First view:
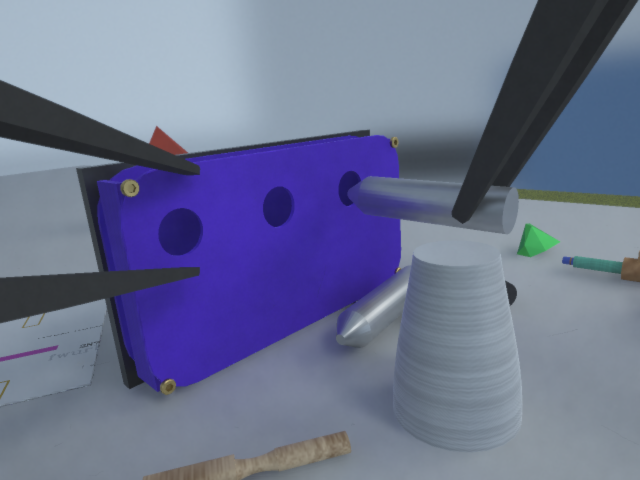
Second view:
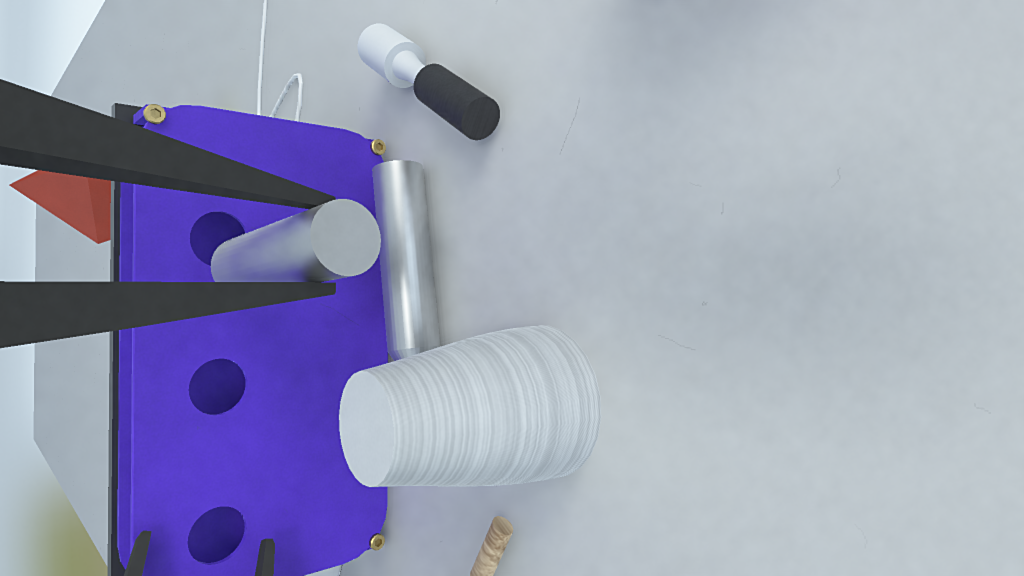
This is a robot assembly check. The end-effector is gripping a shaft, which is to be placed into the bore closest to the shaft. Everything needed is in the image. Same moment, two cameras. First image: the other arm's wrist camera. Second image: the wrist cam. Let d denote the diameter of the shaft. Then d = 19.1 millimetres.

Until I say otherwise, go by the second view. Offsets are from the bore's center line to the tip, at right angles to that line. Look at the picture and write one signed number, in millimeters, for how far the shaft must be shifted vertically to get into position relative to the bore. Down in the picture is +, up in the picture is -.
-11.0 mm

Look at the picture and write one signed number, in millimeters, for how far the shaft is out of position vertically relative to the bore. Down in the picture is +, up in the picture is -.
+11.0 mm

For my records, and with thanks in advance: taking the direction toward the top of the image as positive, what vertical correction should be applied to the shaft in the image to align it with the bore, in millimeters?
+11.0 mm

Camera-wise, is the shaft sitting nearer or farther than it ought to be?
nearer

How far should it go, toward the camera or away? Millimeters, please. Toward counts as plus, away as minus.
-1.5 mm

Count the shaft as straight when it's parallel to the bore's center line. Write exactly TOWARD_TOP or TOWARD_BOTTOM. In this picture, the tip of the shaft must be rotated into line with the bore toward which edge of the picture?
TOWARD_TOP

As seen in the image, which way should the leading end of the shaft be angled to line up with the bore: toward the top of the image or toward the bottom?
top

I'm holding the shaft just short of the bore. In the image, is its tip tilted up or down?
Down

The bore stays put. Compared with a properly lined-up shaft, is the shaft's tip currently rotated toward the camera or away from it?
The tip is rotated 3° toward the camera.
